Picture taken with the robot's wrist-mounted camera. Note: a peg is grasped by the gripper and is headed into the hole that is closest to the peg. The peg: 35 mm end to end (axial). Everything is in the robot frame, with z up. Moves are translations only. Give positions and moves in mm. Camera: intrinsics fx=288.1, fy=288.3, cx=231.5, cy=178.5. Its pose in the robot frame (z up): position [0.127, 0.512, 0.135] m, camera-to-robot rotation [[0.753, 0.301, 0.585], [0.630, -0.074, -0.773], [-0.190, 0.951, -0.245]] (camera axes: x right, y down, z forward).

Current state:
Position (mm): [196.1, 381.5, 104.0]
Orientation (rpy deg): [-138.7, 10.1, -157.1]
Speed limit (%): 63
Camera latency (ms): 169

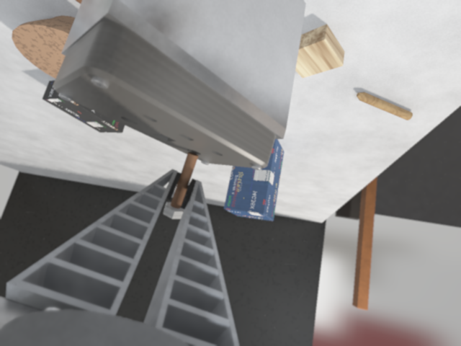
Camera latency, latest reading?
169 ms
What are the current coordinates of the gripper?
[196.1, 381.5, 104.0]
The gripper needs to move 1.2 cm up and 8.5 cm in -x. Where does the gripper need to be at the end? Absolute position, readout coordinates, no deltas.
[111.1, 381.5, 116.0]
